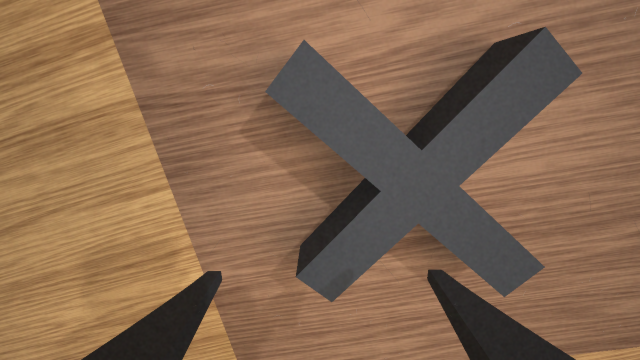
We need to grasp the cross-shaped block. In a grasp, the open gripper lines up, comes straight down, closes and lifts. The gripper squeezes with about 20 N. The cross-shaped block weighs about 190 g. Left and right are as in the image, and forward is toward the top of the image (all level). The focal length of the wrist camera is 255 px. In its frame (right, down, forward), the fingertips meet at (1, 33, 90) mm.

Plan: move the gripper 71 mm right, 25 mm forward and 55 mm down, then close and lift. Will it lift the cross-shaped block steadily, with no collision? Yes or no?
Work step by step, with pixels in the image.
Open fingertips: (390, 167) and (529, 166)
Their height above the table: 10 mm
Way in: a finger hits the cross-shaped block at (400, 183).
Answer: No

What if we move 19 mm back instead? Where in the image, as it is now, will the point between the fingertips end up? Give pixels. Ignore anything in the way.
(323, 316)
